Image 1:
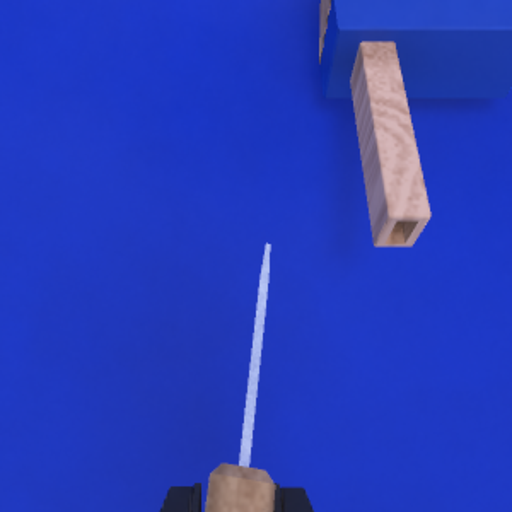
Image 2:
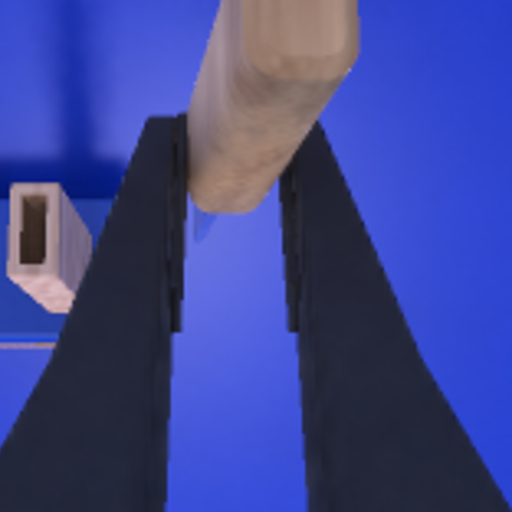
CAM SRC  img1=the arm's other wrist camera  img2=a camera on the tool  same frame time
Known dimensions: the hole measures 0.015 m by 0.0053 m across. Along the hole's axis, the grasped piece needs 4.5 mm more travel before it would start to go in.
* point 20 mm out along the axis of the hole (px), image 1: (415,315)

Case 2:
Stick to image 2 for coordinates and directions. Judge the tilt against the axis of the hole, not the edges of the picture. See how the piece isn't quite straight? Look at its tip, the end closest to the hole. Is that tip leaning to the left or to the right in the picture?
Left

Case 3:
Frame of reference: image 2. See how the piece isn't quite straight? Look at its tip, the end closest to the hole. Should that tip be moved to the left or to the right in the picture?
Right
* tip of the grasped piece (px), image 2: (195,217)
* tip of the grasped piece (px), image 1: (267,251)
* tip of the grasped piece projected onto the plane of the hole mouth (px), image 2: (196,221)
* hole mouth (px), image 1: (401,232)
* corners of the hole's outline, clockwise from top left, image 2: (22,194), (47,193), (44,264), (19,264)

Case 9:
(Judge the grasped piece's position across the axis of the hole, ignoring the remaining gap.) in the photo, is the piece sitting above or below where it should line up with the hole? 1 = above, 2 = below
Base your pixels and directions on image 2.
1

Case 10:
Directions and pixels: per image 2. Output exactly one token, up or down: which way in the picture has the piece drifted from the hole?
up
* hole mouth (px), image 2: (33,229)
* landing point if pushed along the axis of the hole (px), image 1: (266,234)
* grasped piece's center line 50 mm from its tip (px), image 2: (227,147)
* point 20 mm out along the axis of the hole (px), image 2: (15,207)

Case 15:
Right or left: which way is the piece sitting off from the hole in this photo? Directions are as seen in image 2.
right

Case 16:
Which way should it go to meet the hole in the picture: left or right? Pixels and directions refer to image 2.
Left
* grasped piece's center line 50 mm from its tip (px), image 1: (240,495)
